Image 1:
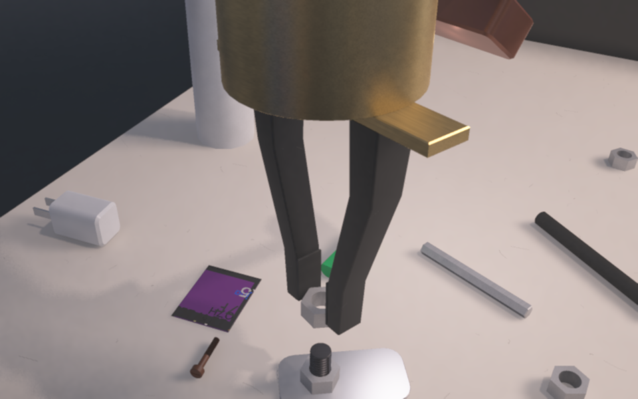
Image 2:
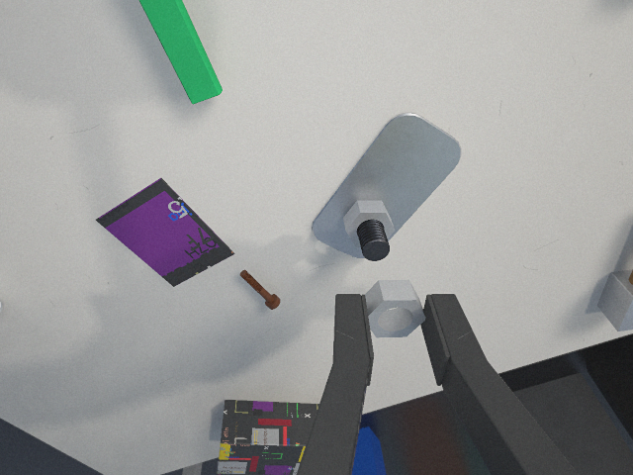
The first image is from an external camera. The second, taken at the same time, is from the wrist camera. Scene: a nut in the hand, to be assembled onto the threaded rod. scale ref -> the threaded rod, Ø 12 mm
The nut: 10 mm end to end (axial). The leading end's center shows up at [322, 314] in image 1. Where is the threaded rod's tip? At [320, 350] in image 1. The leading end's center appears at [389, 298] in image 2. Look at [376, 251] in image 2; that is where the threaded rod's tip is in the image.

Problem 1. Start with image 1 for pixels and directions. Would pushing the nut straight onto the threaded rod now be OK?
Yes. It's lined up and straight, so guide it straight on.
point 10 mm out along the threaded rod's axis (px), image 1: [321, 337]
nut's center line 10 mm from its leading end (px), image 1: [322, 300]
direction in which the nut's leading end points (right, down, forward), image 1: [-0.02, 0.81, 0.58]
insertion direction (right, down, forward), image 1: [-0.02, 0.81, 0.58]
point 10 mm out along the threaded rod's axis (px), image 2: [380, 267]
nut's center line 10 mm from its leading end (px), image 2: [395, 319]
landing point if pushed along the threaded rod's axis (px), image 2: [376, 251]
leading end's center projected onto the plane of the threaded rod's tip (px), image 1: [320, 350]
